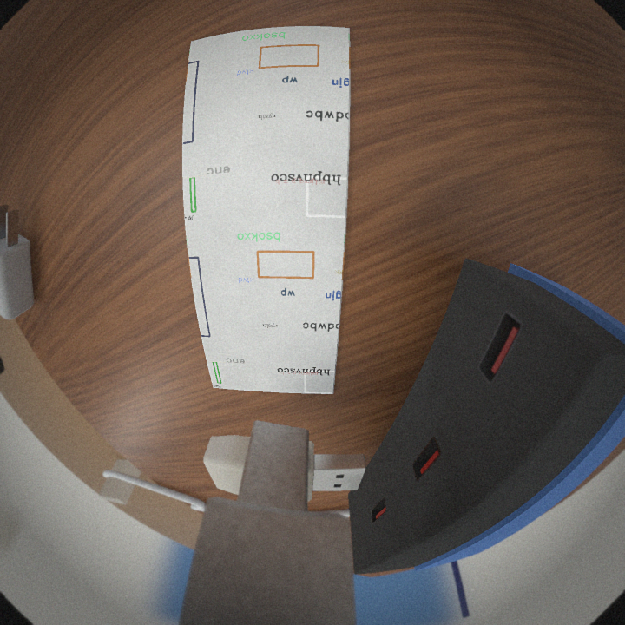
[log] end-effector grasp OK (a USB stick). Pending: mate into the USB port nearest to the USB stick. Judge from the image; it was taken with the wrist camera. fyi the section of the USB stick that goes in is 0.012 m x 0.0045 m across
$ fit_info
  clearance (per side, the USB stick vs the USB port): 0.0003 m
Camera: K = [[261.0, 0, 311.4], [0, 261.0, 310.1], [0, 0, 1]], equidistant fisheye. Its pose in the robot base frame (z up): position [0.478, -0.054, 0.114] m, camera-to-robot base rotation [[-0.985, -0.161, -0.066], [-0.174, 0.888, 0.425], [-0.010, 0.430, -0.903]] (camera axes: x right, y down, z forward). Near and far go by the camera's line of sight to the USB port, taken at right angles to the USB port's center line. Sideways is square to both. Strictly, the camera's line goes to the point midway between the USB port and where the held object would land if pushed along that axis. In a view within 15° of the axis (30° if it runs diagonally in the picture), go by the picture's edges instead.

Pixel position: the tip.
x=361, y=472
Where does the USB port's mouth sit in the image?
x=425, y=459
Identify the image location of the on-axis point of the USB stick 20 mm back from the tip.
x=279, y=471
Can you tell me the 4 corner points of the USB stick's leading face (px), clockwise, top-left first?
x=364, y=453, x=366, y=468, x=358, y=490, x=356, y=476
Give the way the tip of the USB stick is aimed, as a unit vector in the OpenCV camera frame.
[1.00, 0.04, 0.00]
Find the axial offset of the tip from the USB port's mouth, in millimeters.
16.1
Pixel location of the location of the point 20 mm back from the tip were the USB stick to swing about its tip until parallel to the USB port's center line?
x=280, y=466
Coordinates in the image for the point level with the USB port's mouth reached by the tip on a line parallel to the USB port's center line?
x=417, y=471
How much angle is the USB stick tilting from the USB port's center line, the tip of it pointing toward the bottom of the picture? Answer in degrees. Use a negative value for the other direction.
-4.0
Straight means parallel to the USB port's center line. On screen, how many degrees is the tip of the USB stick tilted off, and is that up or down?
4.0°, up
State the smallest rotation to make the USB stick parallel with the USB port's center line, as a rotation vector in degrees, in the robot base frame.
[0, 0, -8]
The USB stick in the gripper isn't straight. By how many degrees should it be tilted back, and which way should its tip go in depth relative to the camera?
7.1°, tip away from the camera
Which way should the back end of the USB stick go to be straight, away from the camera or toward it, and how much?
Toward the camera, 7.1 degrees.
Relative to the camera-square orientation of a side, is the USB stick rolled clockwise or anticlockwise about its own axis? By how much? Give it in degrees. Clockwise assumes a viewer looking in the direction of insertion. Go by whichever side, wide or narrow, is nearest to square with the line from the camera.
28.8 deg anticlockwise
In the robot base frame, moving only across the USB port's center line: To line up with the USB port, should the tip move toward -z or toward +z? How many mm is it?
0.5 mm -z
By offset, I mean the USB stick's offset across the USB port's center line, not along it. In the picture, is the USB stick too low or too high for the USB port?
It's too low in the picture.
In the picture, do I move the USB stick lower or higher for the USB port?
Move it higher in the picture.
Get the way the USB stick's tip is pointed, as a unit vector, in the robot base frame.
[-0.99, -0.14, 0.00]
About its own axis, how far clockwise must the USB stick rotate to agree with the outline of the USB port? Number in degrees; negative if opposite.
0.0
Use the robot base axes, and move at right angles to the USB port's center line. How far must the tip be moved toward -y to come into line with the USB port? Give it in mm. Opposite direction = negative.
+5.2
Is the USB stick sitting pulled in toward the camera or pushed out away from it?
Pushed out away from the camera, 4.2 mm.
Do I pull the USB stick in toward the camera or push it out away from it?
Pull it in toward the camera, 4.2 mm.
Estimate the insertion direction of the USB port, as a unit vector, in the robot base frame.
[-1.00, 0.00, 0.00]
